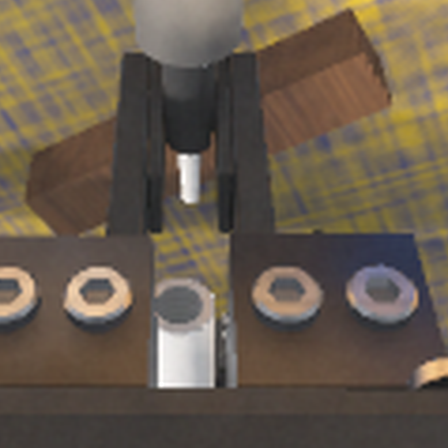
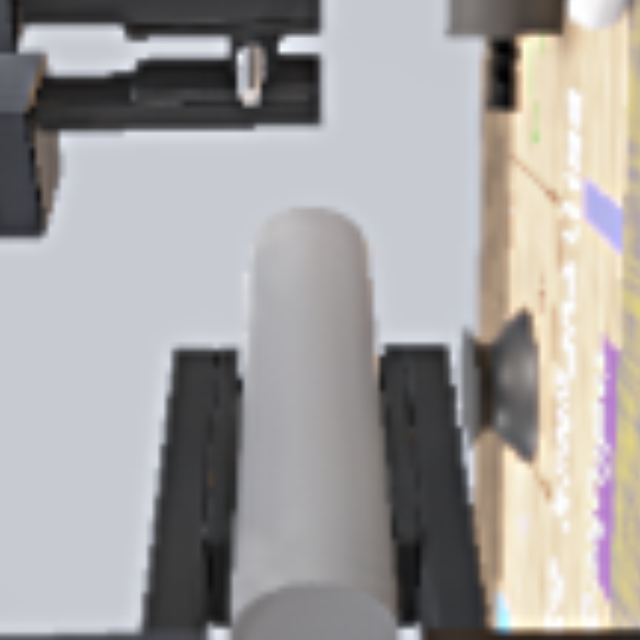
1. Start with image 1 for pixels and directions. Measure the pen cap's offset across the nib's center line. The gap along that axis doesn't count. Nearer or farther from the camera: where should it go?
nearer

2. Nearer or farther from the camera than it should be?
farther

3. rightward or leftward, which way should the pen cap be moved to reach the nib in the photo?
rightward

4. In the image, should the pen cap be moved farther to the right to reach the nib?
Yes

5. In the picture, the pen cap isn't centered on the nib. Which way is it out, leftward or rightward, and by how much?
Leftward, 1.9 mm
